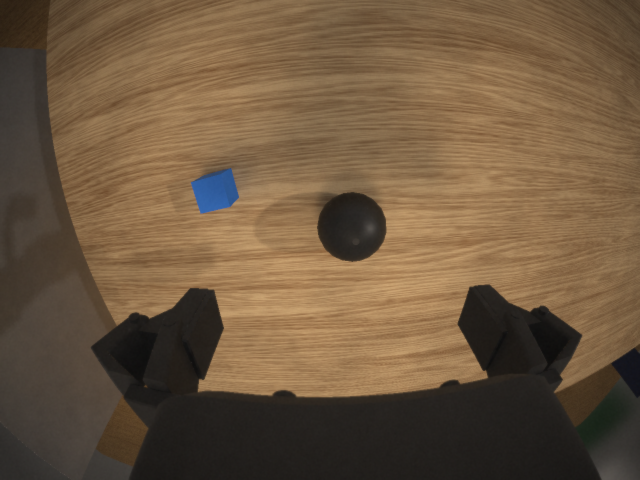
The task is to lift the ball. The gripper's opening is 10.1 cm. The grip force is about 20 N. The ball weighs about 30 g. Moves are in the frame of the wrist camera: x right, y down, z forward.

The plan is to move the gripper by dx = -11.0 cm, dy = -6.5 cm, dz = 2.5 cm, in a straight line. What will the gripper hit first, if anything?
Nothing

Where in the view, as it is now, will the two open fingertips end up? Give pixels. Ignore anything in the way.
(84, 182) and (220, 165)

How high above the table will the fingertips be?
5.9 cm

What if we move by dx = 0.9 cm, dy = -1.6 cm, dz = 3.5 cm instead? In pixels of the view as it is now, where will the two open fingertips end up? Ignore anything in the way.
(258, 264) and (448, 262)

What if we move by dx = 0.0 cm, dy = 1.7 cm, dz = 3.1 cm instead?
(242, 326) and (432, 323)

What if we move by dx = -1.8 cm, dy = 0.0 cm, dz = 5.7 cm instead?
(224, 285) and (390, 285)

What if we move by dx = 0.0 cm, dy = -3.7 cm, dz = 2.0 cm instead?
(233, 221) and (444, 221)

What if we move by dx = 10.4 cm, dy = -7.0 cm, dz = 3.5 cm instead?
(434, 162) and (556, 178)

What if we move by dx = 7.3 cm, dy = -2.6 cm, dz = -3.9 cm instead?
(446, 246) and (628, 243)

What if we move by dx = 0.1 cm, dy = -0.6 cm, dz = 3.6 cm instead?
(244, 281) and (433, 280)
